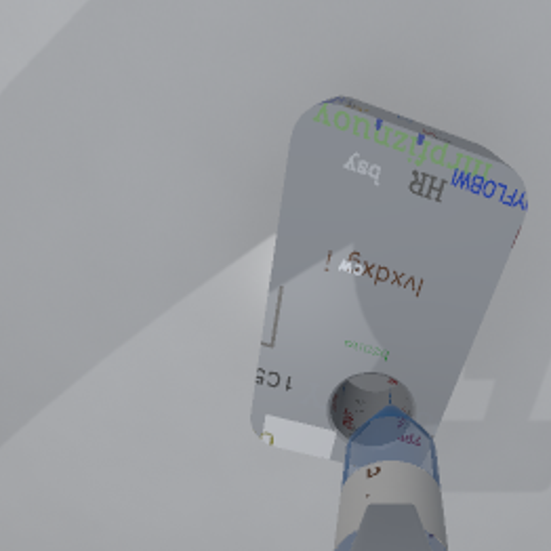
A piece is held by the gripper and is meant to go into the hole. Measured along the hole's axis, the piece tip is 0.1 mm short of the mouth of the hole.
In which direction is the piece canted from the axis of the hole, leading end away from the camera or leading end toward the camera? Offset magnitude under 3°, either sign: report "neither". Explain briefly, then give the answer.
If it were straight, the piece would be seen about 31° from end-on
It's seen about 31° from end-on
Its back end leans 31 - 31 = 0°
So: neither
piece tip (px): (390, 413)
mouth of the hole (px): (371, 413)
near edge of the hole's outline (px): (372, 375)
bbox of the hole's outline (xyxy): [330, 375, 413, 447]
